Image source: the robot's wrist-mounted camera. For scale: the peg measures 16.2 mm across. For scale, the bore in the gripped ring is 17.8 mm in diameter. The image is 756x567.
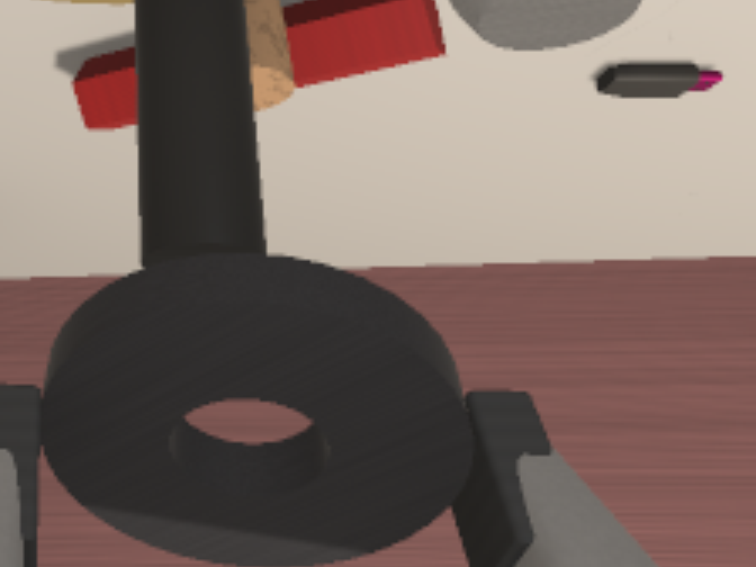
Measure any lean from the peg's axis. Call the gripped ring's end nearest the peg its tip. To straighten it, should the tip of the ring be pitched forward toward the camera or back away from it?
The tip should be pitched forward toward the camera.
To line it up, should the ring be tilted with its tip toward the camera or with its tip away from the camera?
Tilt it 29° with its tip toward the camera.
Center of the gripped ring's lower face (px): x=247, y=397
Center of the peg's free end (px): x=203, y=261
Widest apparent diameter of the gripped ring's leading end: 413 px
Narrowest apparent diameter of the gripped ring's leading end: 262 px
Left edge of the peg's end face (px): x=140, y=263
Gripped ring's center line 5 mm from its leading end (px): x=248, y=433
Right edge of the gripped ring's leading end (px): x=459, y=402
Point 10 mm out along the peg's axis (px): x=208, y=342
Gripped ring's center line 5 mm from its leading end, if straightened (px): x=250, y=442
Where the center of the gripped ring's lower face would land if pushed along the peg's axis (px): x=237, y=262
